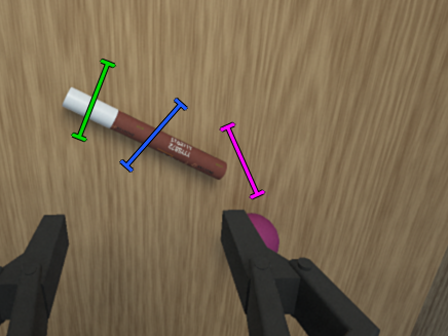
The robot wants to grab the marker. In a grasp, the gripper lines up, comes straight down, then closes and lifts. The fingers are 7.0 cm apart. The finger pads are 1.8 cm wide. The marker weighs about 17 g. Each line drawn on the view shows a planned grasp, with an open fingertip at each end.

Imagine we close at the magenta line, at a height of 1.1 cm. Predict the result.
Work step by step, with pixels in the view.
Open fingertips: [227, 126] and [257, 194]
Way in: clear.
Between the pads: nothing. They close 0.4 cm to the side of it.
Answer: The fingers miss it, and close on air.
